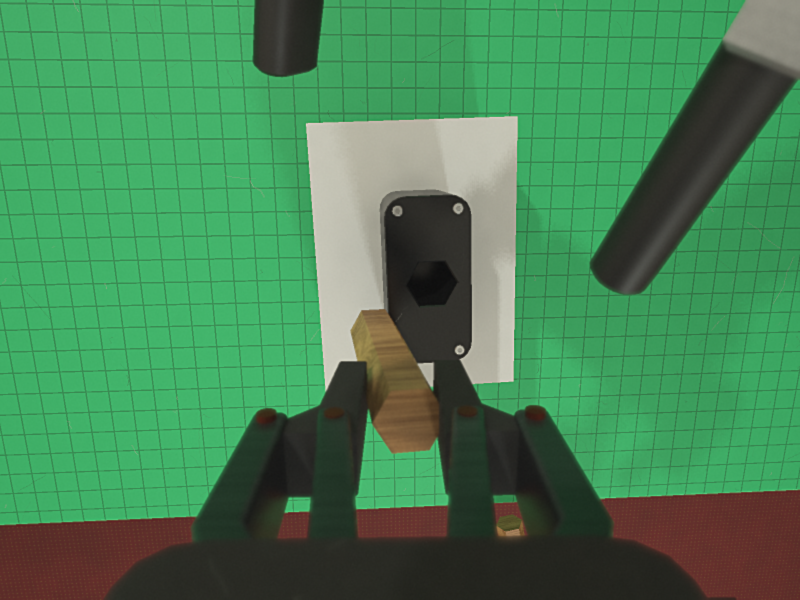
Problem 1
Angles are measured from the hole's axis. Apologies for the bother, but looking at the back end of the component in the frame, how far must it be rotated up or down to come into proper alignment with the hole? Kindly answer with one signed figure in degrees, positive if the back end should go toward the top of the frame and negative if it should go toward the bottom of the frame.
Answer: -2°
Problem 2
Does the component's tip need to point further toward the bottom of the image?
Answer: No
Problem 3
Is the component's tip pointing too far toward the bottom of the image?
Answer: Yes
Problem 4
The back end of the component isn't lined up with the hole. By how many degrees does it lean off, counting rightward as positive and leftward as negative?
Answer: +5°
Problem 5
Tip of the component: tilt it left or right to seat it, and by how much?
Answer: Right by 5°
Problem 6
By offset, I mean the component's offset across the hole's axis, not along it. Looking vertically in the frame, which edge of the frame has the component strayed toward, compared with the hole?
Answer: The bottom edge
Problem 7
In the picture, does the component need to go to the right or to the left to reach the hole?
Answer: It needs to go to the right.
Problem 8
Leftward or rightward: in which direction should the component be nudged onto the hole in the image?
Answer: Rightward
